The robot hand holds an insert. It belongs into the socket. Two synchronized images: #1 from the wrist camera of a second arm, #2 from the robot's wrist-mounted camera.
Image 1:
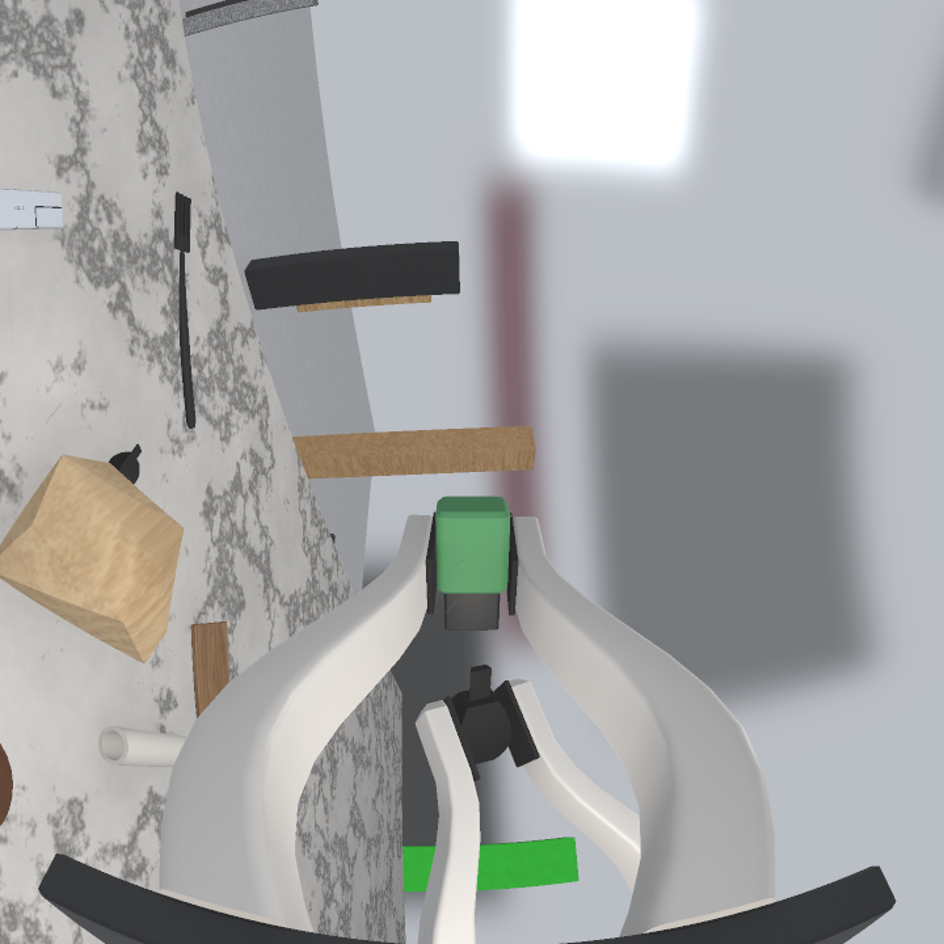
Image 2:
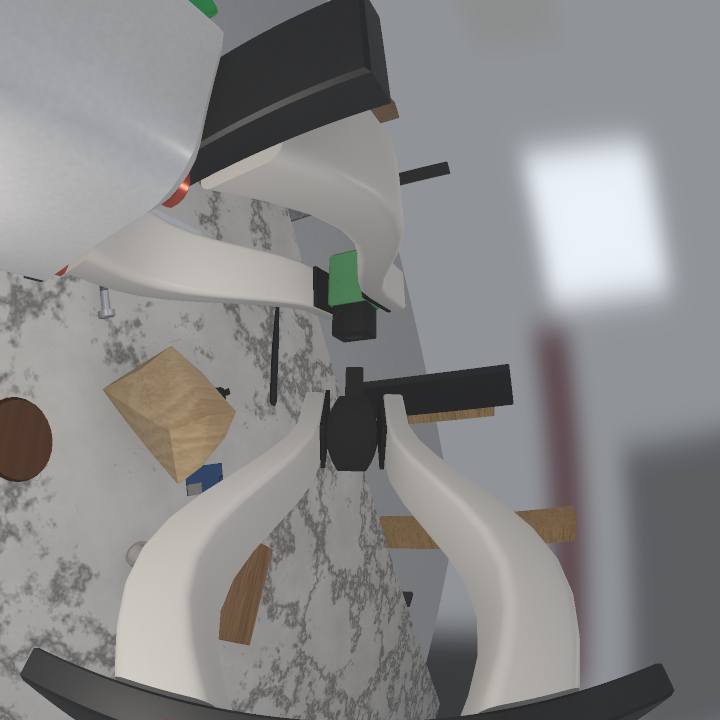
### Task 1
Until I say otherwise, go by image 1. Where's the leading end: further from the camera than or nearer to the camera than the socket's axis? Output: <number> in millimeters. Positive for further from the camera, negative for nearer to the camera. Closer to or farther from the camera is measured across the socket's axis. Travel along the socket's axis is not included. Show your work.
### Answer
Image 1: leading end at (479, 667), socket at (471, 621)
Image 2: leading end at (355, 367), socket at (354, 337)
Let g be the gap along the axis, d the offset away from image 1's camera, and s the offset to the right in image 1
s ≈ 2.1 mm
In image 1 it looks 11.0 mm out along the axis: 0.85 g - 0.53 d + 0.01 s = 11.0
In image 2 it looks 8.9 mm out along the axis: 0.96 g + 0.26 d - 0.13 s = 8.9
Solving: g = 10.6 mm, d = -3.8 mm
Answer: -3.8
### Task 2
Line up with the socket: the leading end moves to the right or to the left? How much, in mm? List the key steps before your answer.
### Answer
Leading end at (479, 667), socket at (471, 621)
Gap along the axis ≈ 10.6 mm
Pushed straight in, it lands at (480, 630)
Its miss has a component of 9.6 px to the right
Scale that way ≈ 4.5 px/mm
Offset = 9.6 / 4.5 = 2.1 mm
Answer: 2.1 mm left
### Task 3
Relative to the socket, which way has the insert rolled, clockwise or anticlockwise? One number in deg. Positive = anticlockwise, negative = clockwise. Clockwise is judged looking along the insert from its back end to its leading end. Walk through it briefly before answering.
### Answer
Across its leading end, its midline runs from (469, 670) to (490, 665)
Matched to the socket, that would run from (468, 667) to (491, 668)
So it's rolled about 19° clockwise
Answer: -19
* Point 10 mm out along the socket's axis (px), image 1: (471, 656)
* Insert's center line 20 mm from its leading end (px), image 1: (476, 729)
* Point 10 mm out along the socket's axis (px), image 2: (354, 368)
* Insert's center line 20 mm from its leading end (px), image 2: (353, 435)
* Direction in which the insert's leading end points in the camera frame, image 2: [0.02, -0.97, 0.22]
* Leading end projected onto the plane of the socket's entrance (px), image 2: (355, 333)
